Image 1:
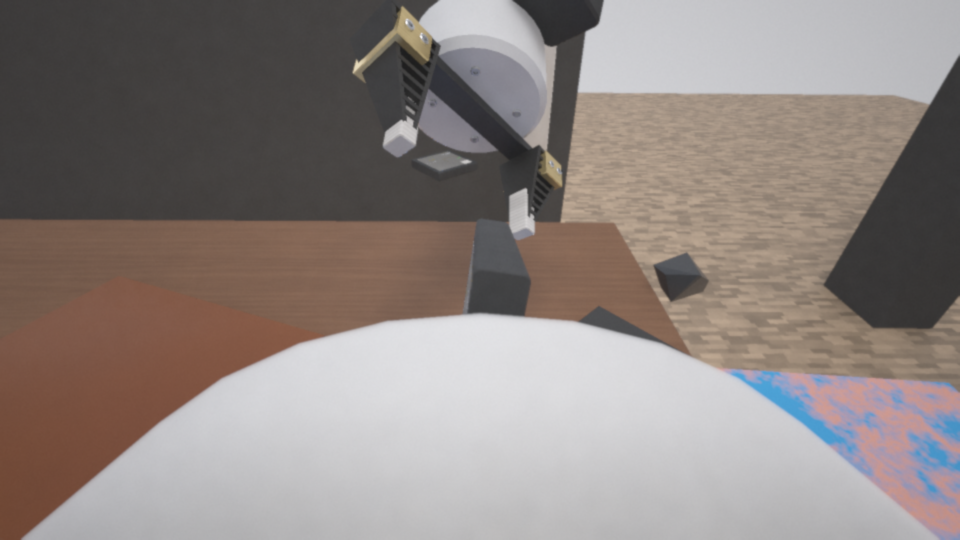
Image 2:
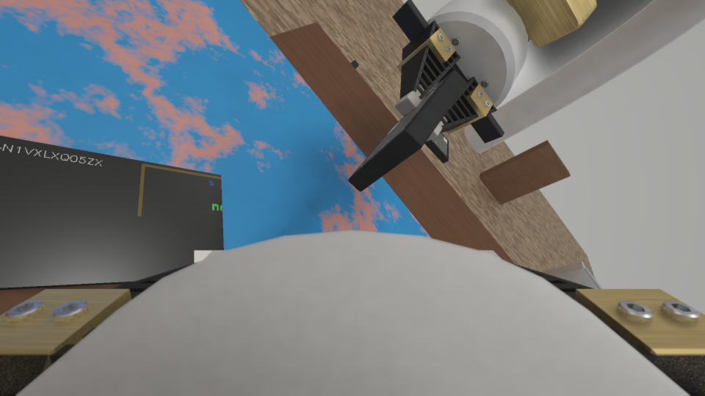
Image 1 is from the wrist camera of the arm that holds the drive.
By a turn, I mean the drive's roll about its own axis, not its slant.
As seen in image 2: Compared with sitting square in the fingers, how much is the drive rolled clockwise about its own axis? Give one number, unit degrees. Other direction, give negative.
-9
